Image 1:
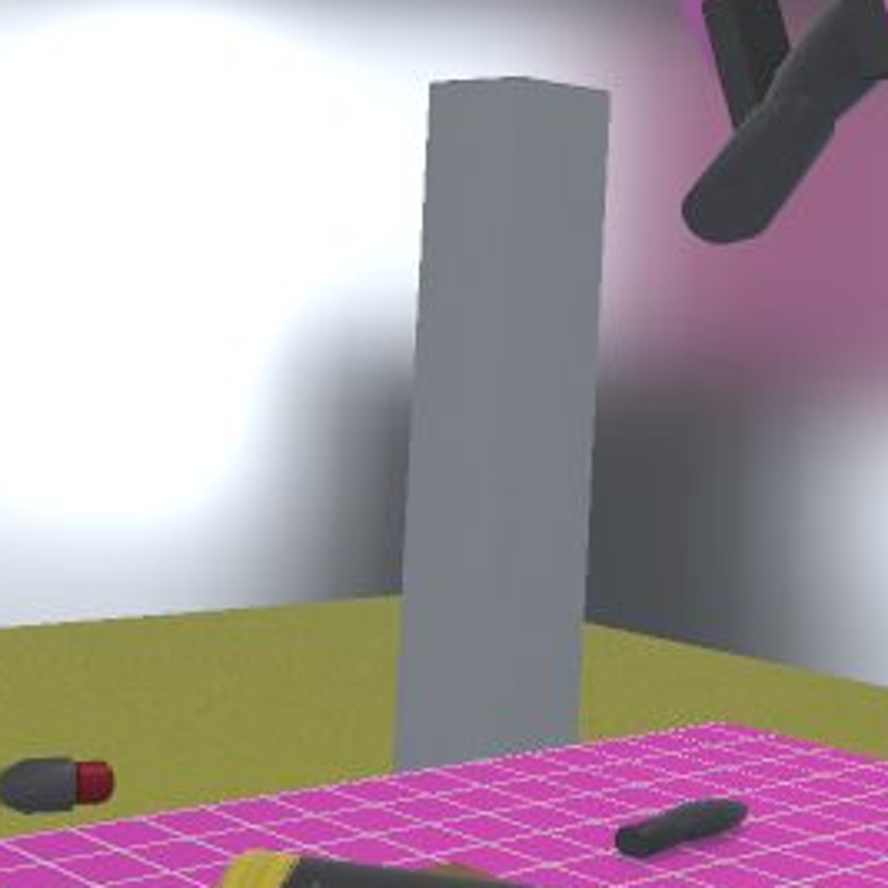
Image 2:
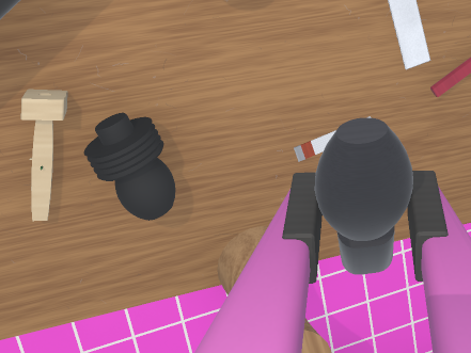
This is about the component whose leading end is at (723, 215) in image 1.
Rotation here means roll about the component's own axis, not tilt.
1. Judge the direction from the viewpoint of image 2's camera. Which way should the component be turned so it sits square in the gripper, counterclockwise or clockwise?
clockwise
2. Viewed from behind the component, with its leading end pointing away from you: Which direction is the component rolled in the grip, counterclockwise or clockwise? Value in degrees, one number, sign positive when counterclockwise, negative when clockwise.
6
